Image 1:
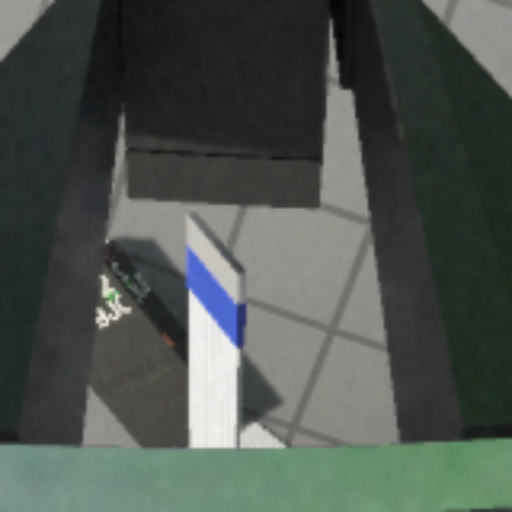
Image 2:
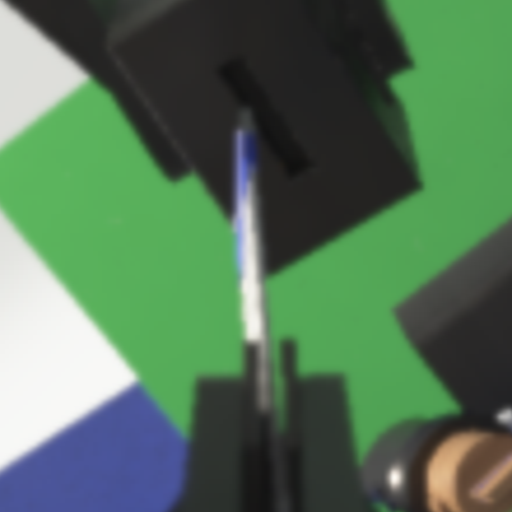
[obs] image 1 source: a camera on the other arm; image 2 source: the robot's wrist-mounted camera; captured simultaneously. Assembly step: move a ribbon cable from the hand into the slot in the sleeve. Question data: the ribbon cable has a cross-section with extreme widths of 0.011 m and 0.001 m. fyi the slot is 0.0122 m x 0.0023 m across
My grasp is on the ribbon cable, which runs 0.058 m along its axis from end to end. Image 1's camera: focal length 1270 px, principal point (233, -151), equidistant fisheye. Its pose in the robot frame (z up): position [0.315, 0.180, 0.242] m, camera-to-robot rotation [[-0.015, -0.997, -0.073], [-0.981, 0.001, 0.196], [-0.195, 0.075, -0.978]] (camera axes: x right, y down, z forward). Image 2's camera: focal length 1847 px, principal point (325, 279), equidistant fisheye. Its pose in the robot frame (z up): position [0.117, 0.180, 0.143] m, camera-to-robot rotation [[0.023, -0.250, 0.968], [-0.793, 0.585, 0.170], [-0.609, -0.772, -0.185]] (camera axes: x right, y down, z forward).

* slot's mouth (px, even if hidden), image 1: (236, 137)
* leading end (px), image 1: (216, 242)
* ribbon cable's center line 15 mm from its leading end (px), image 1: (214, 349)
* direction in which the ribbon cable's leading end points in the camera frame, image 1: [0.02, -0.93, -0.36]
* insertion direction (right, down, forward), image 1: [0.01, -0.97, -0.25]
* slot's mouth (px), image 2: (266, 119)
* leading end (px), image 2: (243, 170)
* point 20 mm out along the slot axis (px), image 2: (268, 202)
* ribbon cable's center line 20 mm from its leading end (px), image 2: (254, 294)
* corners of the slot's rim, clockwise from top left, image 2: (218, 70), (240, 57), (314, 167), (292, 179)
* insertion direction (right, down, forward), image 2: [-0.04, -0.41, 0.91]
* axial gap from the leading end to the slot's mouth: 12 mm
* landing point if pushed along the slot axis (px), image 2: (244, 123)
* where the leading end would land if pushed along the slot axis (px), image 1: (216, 139)
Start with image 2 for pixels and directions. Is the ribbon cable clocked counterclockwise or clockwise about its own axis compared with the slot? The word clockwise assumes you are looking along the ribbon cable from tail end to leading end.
clockwise
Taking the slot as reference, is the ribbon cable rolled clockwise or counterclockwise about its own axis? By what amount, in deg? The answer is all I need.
clockwise, 34 degrees
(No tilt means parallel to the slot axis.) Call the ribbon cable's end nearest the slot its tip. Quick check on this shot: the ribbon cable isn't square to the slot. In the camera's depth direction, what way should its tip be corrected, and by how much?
Away from the camera, 6°
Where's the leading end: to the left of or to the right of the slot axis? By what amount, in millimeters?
left, 2 mm
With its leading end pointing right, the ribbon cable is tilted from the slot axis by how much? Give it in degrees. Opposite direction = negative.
-2
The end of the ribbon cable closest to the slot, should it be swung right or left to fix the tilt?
It should be swung right.
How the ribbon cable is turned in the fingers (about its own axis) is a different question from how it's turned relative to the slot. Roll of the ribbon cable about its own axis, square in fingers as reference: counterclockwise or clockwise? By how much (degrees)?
clockwise, 2 degrees
